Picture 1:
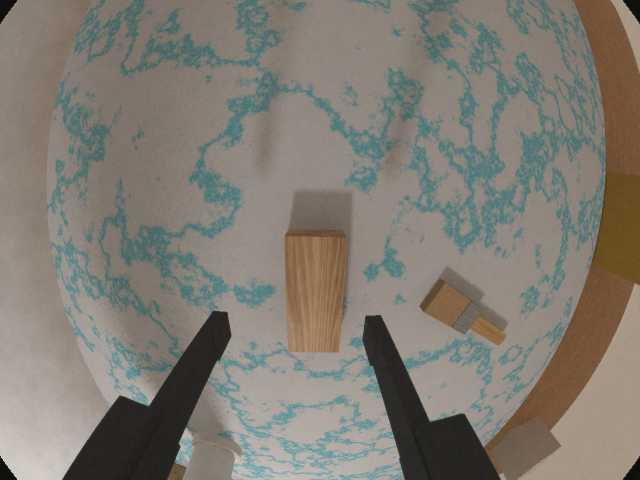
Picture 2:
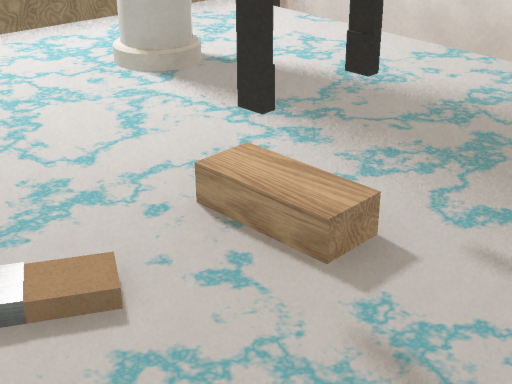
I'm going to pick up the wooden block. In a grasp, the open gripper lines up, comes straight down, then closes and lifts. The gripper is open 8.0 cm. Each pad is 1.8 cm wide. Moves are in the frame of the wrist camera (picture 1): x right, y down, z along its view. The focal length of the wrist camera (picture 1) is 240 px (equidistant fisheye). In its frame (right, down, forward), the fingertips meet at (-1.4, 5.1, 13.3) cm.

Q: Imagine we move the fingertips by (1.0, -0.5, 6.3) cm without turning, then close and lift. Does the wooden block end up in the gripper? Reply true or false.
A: true
